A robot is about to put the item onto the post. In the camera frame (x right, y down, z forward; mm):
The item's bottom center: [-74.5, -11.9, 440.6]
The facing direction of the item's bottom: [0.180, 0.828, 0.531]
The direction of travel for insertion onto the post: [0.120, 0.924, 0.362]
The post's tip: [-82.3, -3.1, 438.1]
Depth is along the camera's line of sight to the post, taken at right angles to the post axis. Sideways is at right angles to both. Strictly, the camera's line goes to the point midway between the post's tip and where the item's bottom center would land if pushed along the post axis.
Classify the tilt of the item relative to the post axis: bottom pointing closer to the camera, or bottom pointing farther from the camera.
Farther
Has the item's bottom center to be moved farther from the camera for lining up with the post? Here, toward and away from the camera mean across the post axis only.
No
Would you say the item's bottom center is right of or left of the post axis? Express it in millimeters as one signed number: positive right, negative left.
10
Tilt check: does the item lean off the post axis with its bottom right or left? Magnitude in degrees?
6° right
